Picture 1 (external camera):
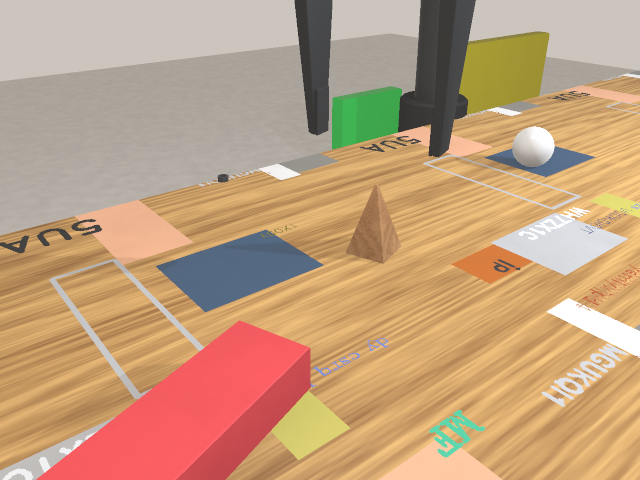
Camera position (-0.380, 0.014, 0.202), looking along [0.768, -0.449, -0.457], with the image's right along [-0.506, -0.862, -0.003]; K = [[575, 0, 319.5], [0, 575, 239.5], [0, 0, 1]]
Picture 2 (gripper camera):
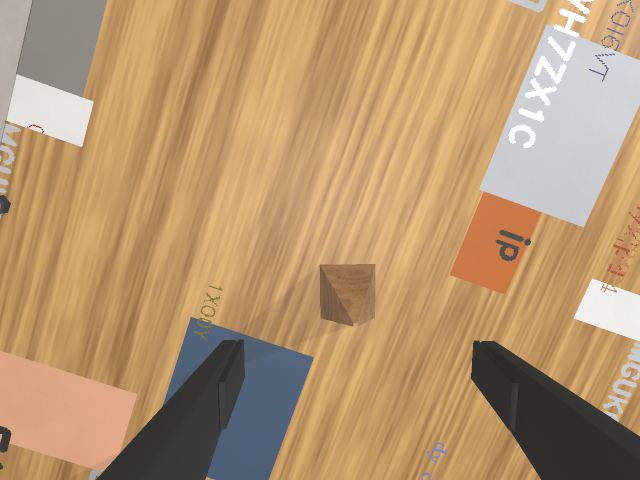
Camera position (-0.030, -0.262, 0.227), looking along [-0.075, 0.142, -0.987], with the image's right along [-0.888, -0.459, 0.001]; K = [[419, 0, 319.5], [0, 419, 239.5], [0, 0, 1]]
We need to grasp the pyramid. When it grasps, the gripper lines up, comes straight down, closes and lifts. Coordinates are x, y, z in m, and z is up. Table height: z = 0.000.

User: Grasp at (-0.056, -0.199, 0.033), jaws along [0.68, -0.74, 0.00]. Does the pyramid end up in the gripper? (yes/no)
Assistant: no
